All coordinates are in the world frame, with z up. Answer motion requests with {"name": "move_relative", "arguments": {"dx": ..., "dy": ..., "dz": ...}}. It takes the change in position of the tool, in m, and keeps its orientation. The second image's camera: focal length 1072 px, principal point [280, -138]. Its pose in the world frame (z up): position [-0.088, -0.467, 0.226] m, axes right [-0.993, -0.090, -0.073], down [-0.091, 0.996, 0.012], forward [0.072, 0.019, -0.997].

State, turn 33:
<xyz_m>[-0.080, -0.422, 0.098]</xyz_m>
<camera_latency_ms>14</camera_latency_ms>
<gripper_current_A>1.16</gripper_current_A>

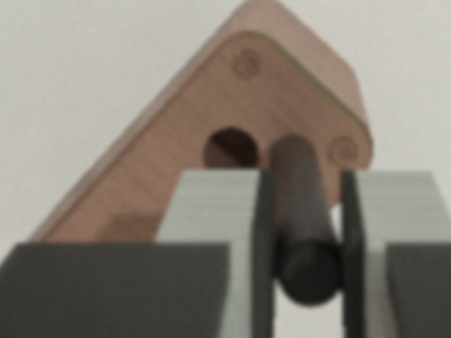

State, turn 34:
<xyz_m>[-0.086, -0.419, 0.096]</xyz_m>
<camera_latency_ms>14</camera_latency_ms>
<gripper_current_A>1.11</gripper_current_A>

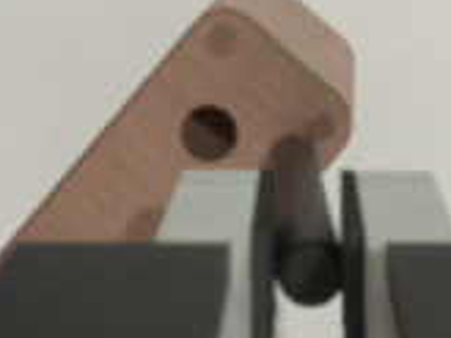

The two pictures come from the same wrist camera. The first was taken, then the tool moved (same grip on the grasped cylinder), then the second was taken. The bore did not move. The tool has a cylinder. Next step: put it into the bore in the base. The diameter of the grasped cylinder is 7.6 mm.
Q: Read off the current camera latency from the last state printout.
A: 14 ms
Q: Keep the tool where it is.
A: {"name": "move_relative", "arguments": {"dx": 0.000, "dy": 0.000, "dz": 0.000}}
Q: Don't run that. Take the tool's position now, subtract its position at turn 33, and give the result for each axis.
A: [-0.006, 0.003, -0.002]
